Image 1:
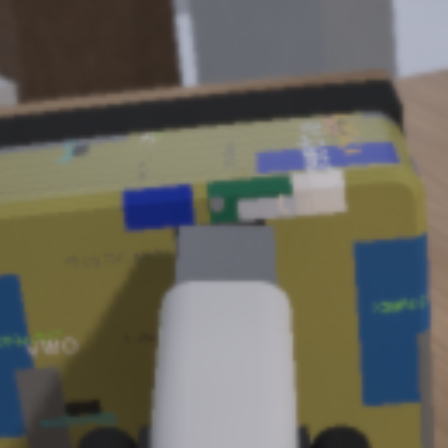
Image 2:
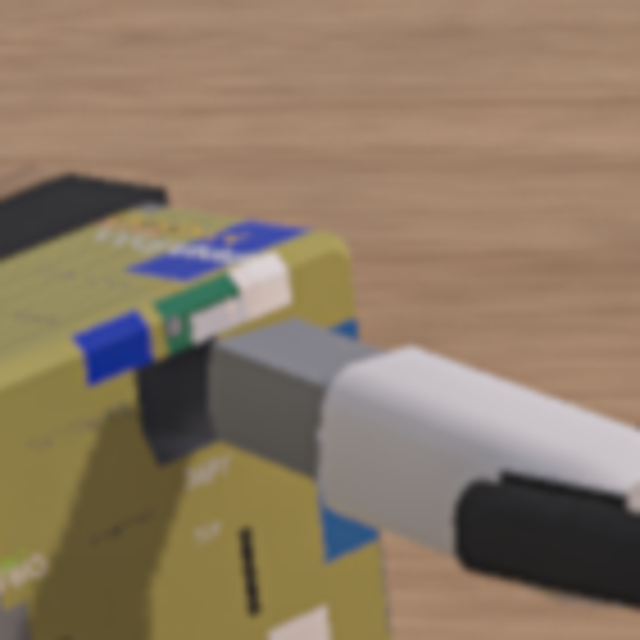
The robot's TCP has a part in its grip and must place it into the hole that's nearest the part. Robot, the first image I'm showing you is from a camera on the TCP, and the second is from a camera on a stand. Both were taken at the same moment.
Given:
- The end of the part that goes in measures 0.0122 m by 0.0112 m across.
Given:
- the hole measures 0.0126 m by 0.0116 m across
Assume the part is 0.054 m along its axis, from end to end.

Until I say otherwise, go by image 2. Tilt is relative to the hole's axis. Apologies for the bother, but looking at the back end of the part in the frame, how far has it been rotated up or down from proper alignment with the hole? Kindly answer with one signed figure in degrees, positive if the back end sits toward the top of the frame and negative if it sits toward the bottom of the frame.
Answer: -8°
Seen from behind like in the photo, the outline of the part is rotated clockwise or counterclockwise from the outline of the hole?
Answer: clockwise
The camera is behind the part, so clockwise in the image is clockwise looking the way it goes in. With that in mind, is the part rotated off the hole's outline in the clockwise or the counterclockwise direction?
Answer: It's rotated off in the clockwise direction.
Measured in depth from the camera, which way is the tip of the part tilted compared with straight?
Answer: Toward the camera
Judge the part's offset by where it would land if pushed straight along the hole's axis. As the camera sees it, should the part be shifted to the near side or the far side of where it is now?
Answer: the far side
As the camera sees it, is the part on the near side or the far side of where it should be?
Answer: the near side
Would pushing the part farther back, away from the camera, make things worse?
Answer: No
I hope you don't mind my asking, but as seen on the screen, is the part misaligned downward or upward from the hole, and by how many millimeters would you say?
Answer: Upward, 3.7 mm
